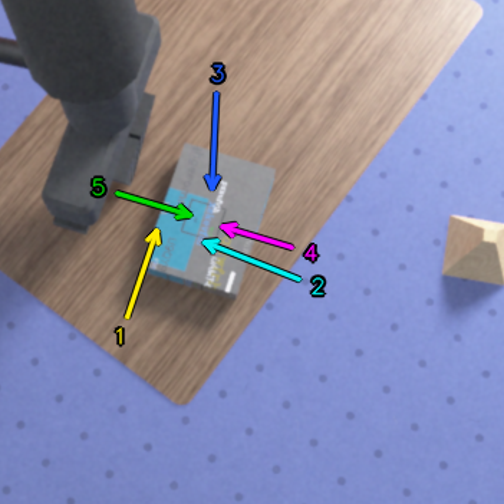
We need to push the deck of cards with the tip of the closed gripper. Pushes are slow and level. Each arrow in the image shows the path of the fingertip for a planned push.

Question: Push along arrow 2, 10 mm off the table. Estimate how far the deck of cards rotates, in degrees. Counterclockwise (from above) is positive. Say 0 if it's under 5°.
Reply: -22
